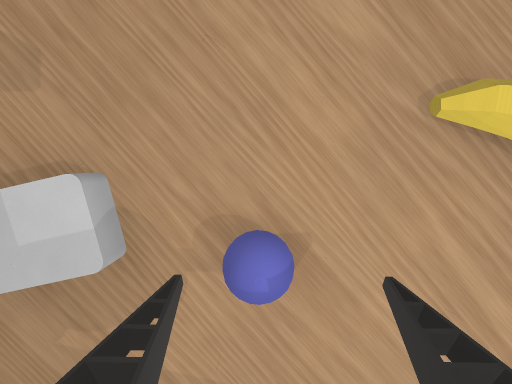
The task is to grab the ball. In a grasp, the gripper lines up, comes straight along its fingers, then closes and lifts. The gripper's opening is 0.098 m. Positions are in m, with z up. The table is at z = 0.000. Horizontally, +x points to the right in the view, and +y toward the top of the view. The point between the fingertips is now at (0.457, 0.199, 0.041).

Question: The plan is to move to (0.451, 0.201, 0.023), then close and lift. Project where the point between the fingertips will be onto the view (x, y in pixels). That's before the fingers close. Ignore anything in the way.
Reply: (268, 262)

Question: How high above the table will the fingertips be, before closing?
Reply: 0.023 m

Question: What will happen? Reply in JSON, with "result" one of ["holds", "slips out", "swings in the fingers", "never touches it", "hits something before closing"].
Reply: {"result": "holds"}

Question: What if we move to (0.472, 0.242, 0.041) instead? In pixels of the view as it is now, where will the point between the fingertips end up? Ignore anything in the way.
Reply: (314, 192)

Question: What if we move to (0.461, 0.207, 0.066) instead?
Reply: (297, 288)
